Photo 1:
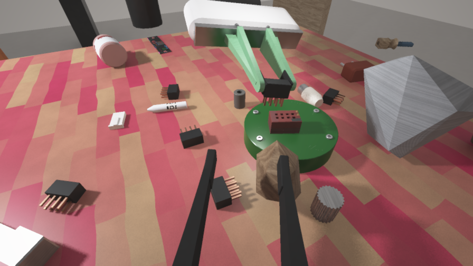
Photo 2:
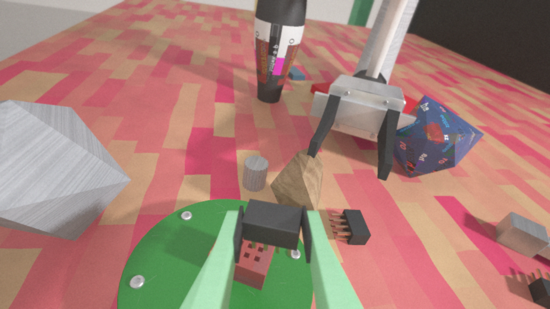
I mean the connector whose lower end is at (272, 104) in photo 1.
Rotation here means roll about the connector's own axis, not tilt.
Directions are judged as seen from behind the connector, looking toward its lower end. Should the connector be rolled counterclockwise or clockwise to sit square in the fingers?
Counterclockwise
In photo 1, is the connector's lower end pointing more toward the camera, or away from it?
Away
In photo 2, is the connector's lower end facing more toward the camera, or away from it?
Away
